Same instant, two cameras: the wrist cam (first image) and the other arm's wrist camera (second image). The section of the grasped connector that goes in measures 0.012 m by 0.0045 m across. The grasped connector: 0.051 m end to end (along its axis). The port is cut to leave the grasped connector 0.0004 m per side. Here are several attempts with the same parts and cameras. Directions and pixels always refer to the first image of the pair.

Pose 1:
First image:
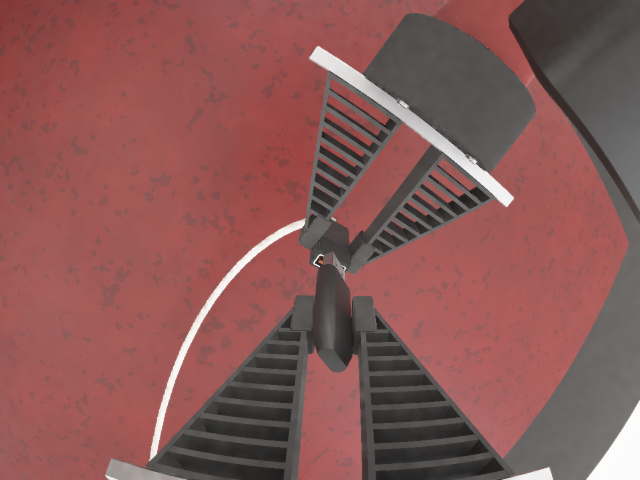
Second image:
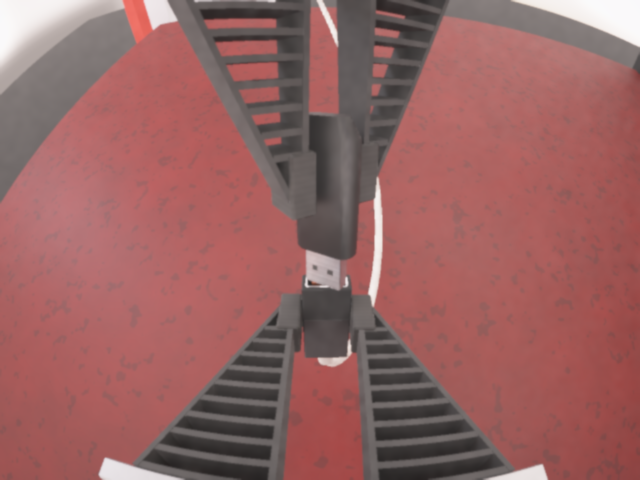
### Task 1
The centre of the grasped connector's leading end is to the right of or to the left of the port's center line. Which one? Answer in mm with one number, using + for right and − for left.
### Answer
2.0

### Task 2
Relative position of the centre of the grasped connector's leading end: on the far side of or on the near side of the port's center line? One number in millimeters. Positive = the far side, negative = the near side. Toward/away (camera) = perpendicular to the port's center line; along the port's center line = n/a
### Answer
-2.8

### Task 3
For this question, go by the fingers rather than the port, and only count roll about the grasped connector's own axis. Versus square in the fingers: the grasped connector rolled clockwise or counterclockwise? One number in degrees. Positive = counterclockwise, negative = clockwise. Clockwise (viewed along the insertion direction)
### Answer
27
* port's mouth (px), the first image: (329, 265)
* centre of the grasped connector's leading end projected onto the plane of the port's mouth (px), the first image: (334, 260)
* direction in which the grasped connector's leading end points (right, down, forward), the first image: [0.04, -0.50, 0.86]
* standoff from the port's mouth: 2.5 mm

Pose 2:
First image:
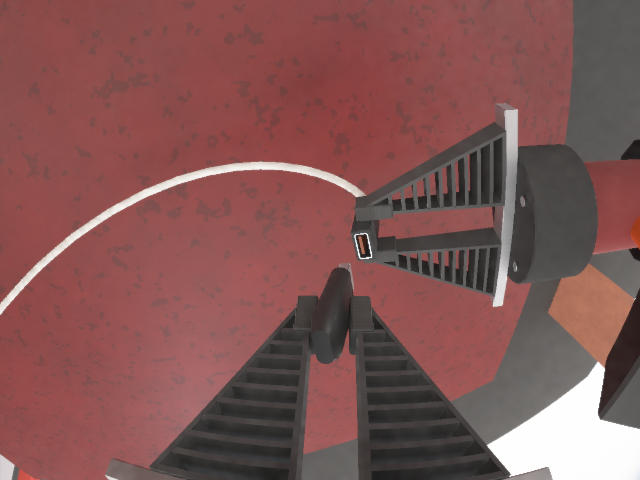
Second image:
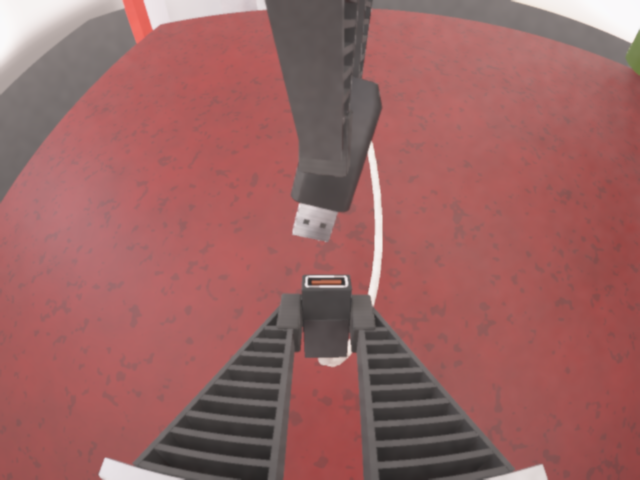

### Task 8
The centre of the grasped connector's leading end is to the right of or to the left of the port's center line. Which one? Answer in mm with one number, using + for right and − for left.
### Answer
-4.5

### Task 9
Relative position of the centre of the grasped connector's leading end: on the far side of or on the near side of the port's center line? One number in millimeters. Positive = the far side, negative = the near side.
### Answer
7.0

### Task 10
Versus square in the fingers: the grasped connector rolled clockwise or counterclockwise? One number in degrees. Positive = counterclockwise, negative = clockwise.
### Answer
10
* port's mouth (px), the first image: (363, 246)
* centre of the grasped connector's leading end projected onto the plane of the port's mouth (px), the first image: (351, 256)
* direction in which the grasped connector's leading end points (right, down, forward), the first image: [0.20, -0.30, 0.93]
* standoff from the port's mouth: 13.7 mm

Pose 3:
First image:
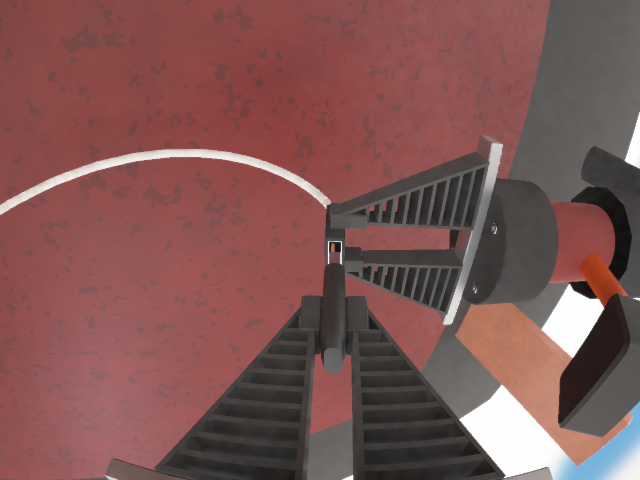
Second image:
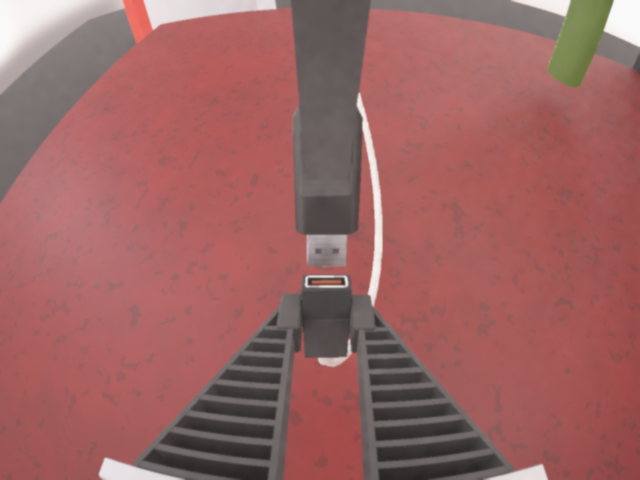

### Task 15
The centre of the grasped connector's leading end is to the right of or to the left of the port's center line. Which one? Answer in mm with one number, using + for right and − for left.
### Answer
0.0

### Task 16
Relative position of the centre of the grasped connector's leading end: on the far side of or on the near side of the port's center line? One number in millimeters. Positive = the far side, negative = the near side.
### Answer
0.0

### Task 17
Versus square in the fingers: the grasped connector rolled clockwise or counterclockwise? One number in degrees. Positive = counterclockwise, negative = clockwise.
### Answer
0
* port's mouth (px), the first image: (334, 254)
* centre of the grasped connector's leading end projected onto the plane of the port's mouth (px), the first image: (334, 254)
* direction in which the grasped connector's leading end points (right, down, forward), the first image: [0.04, -0.50, 0.86]
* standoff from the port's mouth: 7.3 mm

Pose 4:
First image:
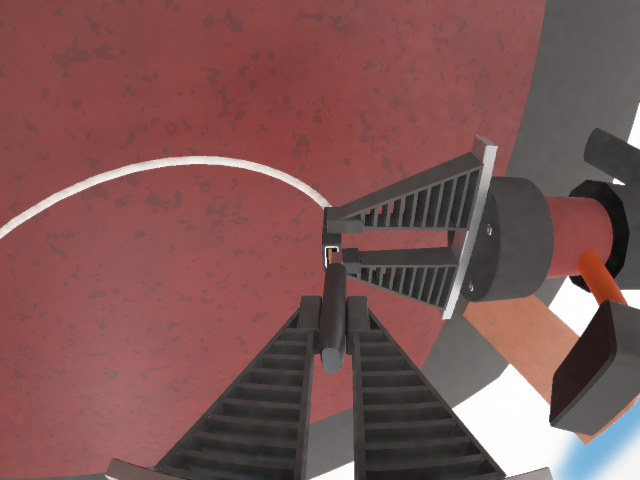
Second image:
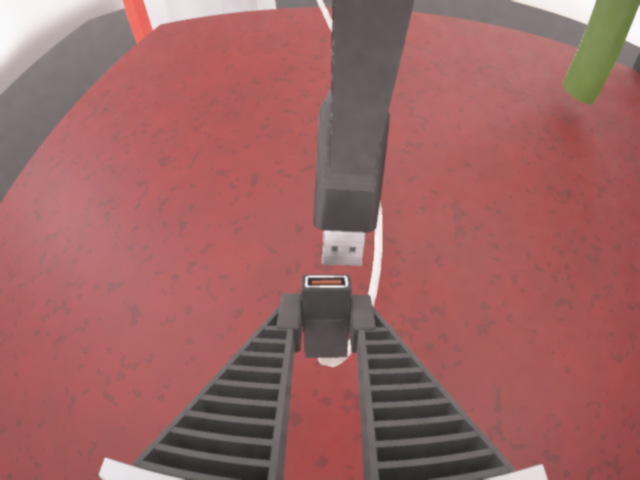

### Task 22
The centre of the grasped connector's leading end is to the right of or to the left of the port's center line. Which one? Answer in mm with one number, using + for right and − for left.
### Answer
2.3

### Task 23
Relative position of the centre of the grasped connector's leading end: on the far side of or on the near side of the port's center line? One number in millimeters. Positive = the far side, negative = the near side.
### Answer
-4.6

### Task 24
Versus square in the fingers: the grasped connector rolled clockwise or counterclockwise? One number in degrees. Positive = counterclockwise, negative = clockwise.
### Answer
2
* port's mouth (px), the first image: (332, 258)
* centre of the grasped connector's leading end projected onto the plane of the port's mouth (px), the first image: (337, 250)
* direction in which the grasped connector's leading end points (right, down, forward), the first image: [0.07, -0.50, 0.86]
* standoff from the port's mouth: 9.2 mm
